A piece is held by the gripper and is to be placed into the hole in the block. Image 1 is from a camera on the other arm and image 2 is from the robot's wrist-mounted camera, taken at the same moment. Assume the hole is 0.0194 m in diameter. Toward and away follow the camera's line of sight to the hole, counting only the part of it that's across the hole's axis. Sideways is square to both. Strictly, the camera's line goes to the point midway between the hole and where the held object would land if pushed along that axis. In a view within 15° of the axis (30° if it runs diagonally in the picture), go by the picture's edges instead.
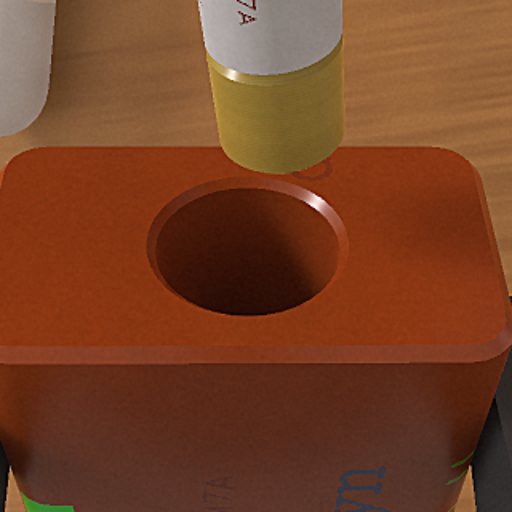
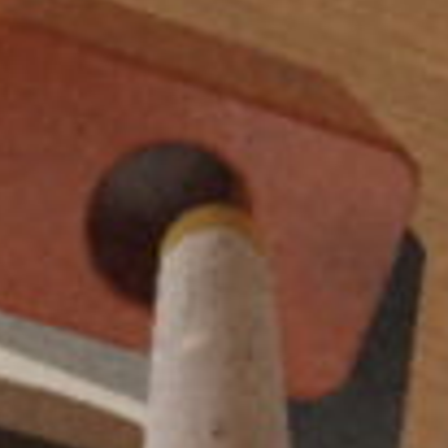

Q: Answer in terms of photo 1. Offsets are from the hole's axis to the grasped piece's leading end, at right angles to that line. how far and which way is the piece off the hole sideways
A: 3.3 mm right

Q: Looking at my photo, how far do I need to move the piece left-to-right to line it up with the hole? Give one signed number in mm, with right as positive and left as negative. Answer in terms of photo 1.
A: -3.3 mm

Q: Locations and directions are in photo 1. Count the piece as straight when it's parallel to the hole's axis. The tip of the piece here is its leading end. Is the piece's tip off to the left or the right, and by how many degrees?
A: The right, 6°

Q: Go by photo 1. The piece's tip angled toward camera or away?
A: away

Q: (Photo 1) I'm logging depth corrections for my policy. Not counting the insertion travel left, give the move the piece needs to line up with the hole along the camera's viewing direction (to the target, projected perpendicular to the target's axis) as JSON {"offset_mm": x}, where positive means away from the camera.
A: {"offset_mm": -1.3}

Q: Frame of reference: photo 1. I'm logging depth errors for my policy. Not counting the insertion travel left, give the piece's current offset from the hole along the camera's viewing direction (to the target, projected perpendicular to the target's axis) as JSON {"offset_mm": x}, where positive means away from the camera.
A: {"offset_mm": 1.3}
